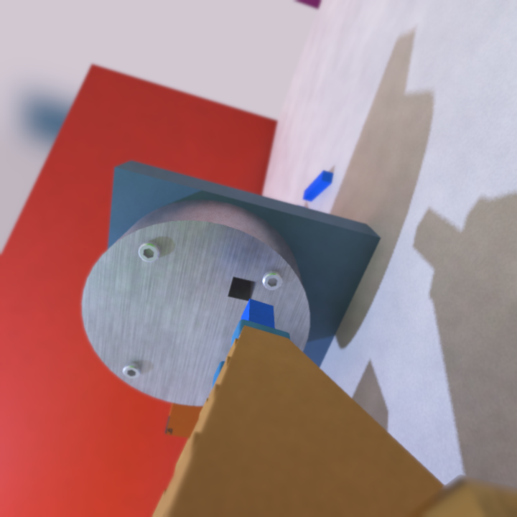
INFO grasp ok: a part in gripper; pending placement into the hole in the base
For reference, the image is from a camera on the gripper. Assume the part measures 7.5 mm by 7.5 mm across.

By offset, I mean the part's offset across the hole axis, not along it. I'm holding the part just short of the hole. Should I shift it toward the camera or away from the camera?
I should shift it away from the camera.

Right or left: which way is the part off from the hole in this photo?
It's off to the right.

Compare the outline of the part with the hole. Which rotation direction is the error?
Clockwise

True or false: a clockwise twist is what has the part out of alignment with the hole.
True

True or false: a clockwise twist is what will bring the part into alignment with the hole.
False
